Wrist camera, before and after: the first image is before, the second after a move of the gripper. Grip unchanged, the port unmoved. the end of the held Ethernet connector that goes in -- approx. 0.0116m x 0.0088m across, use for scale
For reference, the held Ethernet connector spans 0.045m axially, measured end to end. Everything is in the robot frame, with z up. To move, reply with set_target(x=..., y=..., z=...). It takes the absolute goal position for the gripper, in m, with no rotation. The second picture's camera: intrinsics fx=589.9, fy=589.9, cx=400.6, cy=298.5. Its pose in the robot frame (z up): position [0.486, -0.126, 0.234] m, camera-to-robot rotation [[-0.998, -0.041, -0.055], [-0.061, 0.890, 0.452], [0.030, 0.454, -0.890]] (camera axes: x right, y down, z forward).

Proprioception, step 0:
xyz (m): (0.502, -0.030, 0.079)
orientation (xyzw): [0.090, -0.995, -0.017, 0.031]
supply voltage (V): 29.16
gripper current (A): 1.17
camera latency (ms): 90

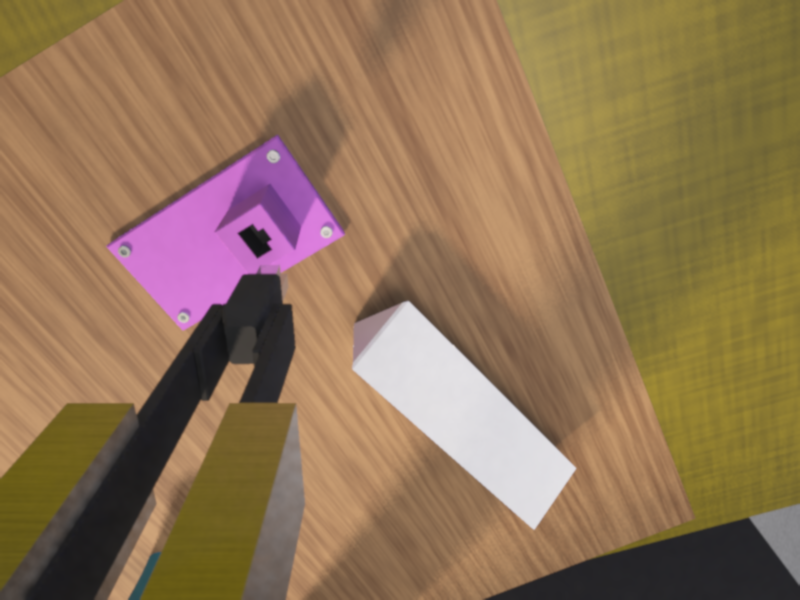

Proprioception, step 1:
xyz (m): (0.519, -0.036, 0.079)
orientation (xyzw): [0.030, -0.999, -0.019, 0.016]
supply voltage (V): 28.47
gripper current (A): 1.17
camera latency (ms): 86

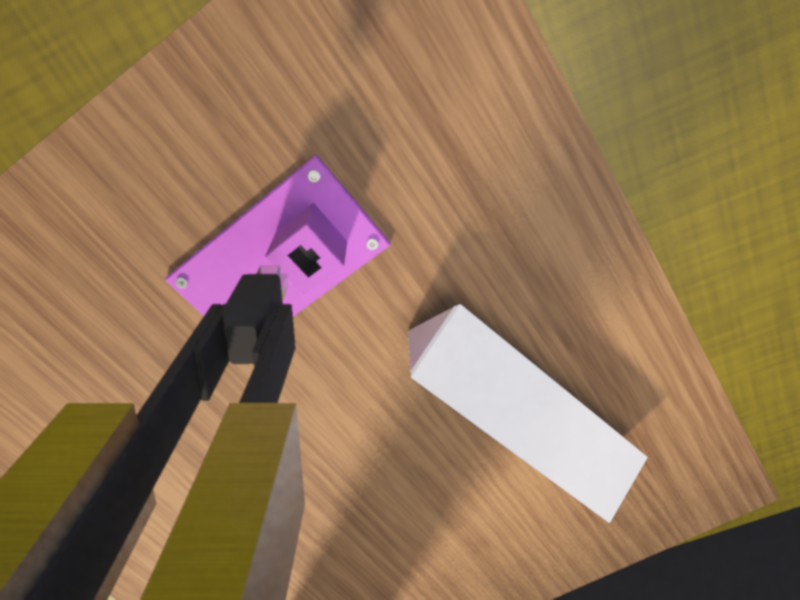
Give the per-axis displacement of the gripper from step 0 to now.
(0.017, -0.006, 0.000)
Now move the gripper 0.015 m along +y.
set_target(x=0.519, y=-0.021, z=0.079)
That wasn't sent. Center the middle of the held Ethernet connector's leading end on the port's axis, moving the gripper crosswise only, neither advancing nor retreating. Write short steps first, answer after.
Now at (0.519, -0.036, 0.079)
Move by (-0.009, 0.001, 0.000)
x: 0.519 - 0.009 = 0.510
y: -0.036 + 0.001 = -0.035
z: 0.079 + 0.000 = 0.079
Answer: set_target(x=0.510, y=-0.035, z=0.079)
